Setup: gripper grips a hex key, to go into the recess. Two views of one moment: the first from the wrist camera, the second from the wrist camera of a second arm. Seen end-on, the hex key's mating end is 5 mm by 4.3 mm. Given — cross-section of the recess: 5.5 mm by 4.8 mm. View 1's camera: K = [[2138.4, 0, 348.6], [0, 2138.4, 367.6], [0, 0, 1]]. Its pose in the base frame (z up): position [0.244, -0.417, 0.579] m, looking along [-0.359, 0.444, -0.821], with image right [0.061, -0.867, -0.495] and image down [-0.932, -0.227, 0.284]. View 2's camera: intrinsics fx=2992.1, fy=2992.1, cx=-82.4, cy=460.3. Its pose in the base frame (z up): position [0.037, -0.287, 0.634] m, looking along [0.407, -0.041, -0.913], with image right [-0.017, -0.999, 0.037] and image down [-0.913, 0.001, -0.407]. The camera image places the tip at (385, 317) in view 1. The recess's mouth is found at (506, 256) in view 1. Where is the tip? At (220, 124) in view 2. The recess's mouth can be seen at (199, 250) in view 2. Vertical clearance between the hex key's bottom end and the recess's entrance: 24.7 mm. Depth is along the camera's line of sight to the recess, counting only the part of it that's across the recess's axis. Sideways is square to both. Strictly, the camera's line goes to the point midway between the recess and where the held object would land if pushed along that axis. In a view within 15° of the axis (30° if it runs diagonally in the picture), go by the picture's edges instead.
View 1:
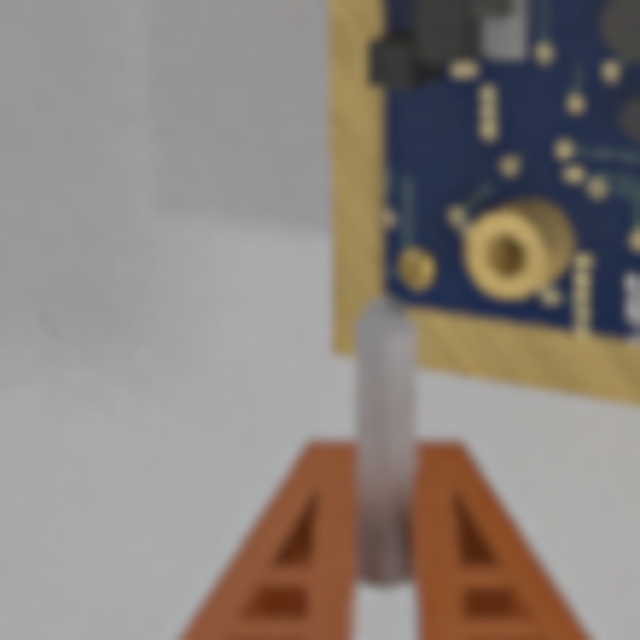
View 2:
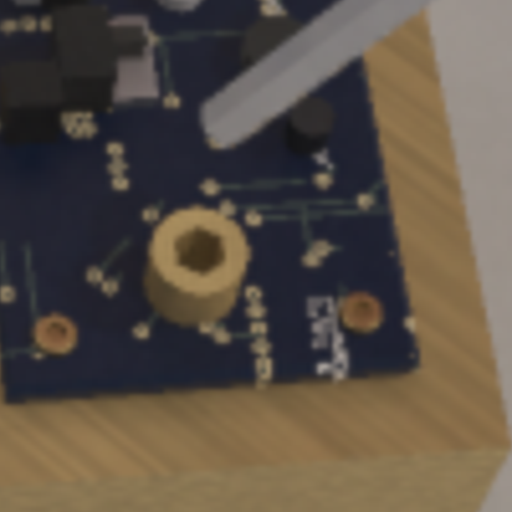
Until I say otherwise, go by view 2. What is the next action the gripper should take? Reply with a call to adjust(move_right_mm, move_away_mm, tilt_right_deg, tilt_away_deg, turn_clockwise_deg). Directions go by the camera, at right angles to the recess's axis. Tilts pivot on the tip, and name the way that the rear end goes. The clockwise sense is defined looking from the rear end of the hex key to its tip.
adjust(1.1, 0.7, -28, -8, -1)
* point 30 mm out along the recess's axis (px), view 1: (370, 331)
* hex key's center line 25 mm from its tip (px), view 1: (385, 414)
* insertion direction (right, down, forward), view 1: [0.50, -0.28, 0.82]
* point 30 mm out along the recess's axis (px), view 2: (241, 89)
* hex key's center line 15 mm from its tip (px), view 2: (324, 47)
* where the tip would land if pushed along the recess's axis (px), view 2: (187, 254)
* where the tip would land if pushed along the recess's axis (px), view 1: (495, 257)
